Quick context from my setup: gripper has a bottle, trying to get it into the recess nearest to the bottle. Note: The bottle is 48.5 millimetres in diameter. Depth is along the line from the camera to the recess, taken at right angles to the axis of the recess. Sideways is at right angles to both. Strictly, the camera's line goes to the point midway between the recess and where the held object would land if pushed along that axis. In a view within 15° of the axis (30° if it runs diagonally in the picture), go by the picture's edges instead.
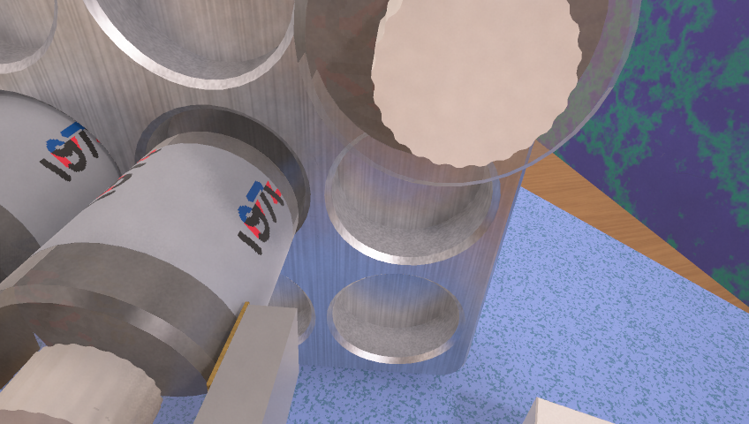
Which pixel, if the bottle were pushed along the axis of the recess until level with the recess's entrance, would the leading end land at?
(225, 196)
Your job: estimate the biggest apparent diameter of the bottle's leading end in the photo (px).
150
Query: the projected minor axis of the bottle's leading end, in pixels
110
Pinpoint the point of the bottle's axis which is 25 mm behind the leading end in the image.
(187, 252)
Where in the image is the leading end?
(223, 201)
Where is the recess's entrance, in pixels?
(224, 187)
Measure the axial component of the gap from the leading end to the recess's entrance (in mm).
2.4
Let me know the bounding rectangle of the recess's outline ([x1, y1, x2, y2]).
[142, 111, 303, 248]
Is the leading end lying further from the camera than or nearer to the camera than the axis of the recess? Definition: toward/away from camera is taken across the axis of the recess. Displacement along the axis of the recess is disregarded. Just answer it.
Further
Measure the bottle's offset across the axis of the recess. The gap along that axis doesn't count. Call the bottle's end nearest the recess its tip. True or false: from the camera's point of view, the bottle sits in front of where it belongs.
False
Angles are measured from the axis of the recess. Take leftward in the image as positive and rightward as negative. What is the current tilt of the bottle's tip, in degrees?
-2°
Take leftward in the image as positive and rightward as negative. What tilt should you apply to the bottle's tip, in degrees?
2°
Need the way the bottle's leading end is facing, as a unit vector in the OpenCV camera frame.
[0.08, -0.57, 0.82]
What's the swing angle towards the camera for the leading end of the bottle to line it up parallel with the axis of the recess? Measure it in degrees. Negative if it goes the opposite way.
0
